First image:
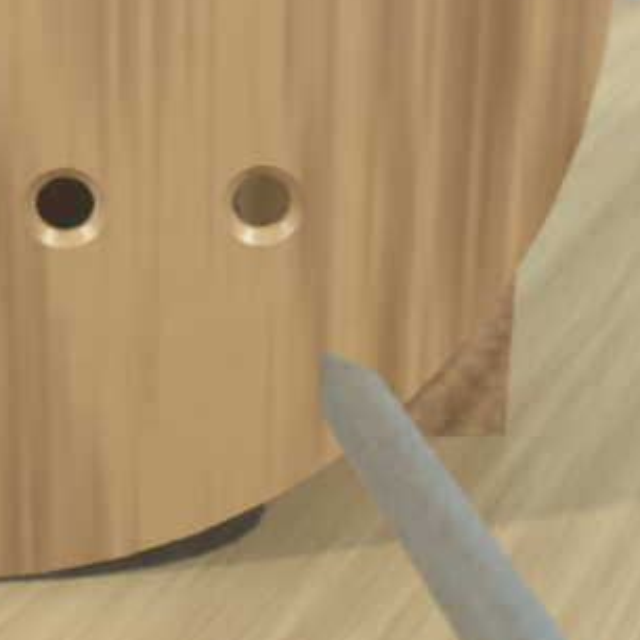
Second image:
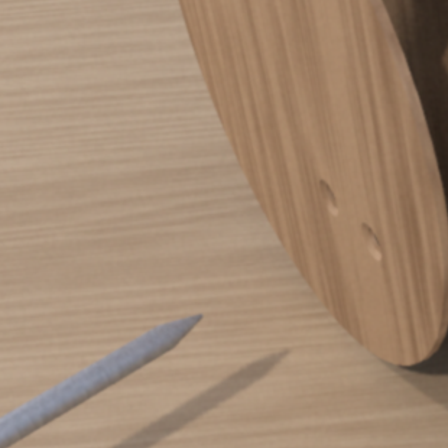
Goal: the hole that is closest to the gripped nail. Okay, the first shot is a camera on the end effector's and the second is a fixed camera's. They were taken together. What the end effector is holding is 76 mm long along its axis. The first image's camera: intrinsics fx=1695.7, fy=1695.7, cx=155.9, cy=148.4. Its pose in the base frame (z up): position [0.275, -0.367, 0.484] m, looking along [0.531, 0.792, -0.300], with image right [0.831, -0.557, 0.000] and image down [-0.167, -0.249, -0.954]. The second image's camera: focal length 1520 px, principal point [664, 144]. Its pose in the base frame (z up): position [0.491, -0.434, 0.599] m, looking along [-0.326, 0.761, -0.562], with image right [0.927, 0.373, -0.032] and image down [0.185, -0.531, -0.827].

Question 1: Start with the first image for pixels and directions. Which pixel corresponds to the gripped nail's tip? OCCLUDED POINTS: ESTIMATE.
[322, 353]
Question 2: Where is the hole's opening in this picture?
[262, 205]
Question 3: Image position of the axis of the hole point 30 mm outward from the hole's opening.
[306, 350]
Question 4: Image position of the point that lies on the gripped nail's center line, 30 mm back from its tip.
[490, 608]
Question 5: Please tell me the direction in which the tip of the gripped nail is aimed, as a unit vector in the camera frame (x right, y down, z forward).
[-0.20, -0.33, 0.92]
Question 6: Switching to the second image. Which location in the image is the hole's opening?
[371, 241]
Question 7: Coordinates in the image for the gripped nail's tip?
[202, 315]
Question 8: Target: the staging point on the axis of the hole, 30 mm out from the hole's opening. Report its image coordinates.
[210, 311]
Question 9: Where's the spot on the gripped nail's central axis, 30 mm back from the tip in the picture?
[34, 414]
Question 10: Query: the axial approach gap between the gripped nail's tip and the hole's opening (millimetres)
32 mm
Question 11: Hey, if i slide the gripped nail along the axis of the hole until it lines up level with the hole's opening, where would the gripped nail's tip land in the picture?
[373, 241]
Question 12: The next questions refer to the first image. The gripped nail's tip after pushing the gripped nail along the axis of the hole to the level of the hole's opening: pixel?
[273, 199]
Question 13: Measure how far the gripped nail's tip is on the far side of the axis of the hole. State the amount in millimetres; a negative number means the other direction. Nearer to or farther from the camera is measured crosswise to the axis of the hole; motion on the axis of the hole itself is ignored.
0
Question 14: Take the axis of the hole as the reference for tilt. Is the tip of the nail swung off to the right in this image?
No.
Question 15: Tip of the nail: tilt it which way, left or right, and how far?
8° to the right
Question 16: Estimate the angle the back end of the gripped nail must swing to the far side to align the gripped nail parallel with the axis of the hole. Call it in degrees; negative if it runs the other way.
-5
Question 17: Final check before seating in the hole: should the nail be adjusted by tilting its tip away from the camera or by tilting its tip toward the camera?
It should be adjusted by tilting its tip 5° away from the camera.
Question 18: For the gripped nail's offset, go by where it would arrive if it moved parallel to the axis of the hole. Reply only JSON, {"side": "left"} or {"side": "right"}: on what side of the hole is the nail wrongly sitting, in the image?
{"side": "right"}
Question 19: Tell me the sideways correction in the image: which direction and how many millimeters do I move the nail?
Left, 1 mm
